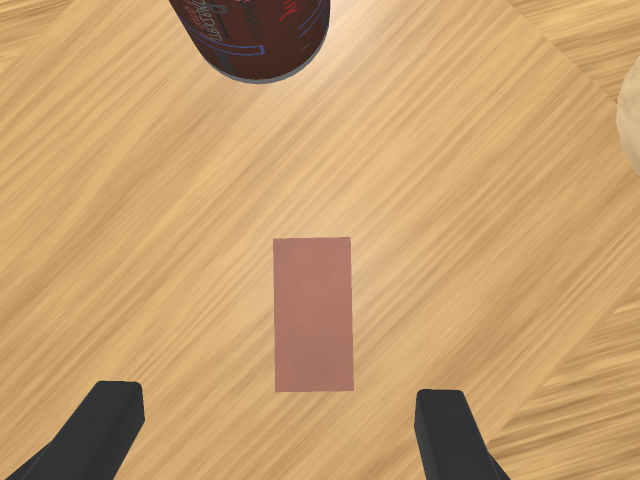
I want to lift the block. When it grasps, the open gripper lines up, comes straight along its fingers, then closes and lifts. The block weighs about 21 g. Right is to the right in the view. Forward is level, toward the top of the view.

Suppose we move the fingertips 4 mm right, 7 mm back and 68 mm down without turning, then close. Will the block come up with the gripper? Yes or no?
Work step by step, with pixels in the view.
Open fingertips: (221, 375) and (394, 379)
Their height above the table: 5 mm
Way in: clear.
The fingers overlap it by 13 mm from their tips.
Width at the pads: 25 mm
Once gripped, the pads press on it head-on.
Weight: about 21 g
Center of mass: (313, 311)
The pads can hold that.
Answer: Yes

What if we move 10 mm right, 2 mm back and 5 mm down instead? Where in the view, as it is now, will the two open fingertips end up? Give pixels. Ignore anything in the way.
(192, 404) and (452, 411)

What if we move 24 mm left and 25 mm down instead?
(86, 379) and (309, 385)

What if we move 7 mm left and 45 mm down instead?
(172, 366) and (369, 371)

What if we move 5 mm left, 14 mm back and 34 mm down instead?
(165, 421) and (377, 427)

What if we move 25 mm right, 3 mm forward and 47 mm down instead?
(275, 354) and (469, 359)
